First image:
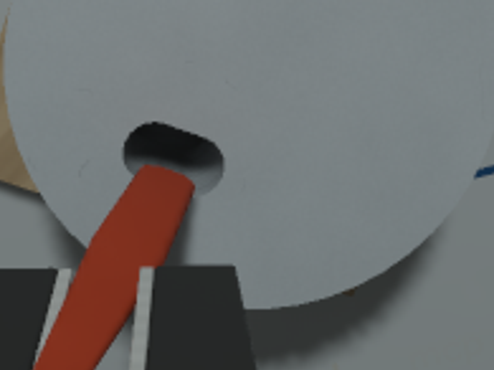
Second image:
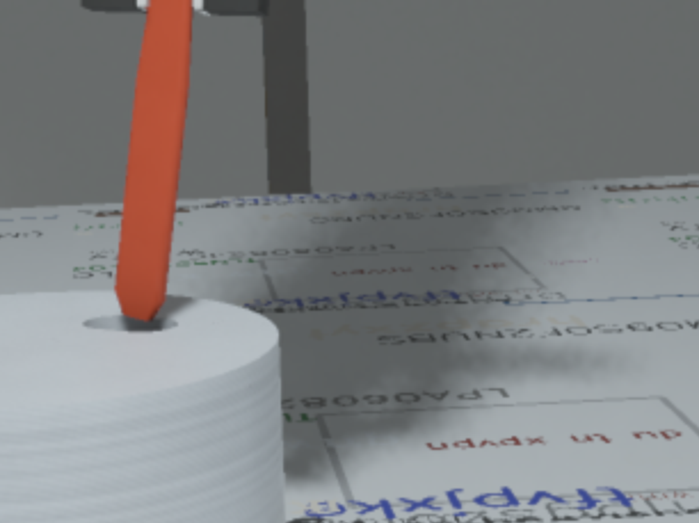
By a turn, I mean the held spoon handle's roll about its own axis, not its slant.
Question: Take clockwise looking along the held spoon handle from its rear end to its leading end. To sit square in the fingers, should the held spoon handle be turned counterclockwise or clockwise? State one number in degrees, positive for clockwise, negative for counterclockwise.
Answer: -20
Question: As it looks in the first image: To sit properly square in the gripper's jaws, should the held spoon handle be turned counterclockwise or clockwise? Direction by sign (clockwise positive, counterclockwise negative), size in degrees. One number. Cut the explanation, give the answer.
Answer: -20
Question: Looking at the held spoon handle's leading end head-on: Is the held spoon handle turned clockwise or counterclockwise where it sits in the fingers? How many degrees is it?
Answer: counterclockwise, 20 degrees
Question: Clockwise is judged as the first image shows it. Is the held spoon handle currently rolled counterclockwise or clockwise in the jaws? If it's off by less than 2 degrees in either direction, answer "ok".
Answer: clockwise
